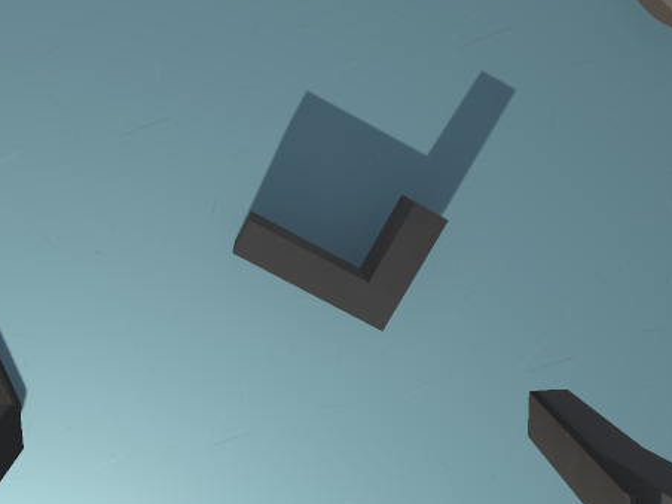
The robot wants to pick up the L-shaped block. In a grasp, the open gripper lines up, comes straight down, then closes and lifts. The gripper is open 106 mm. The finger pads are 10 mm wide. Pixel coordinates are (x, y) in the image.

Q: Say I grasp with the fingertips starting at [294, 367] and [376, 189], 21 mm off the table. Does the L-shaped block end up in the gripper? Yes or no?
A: Yes
